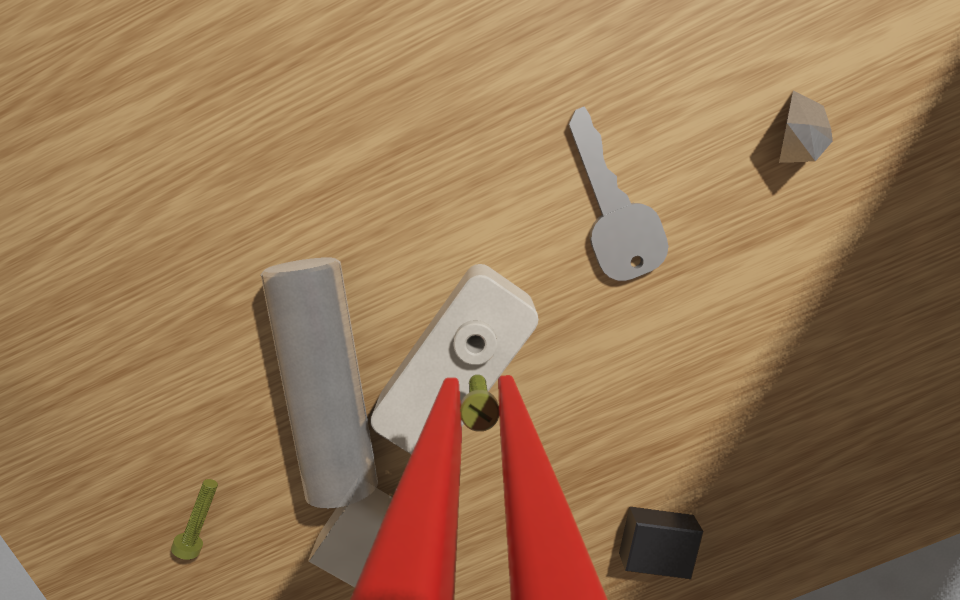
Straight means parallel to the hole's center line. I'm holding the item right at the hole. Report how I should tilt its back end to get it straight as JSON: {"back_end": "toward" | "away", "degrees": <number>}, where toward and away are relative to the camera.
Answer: {"back_end": "away", "degrees": 5}

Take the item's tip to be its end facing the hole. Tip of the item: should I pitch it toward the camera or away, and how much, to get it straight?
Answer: Toward, 5°

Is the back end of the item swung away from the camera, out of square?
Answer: No

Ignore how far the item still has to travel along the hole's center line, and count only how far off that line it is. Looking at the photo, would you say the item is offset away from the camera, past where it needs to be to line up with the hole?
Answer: Yes

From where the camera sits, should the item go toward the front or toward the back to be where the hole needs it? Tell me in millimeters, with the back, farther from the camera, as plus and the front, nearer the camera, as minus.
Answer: -8.8 mm
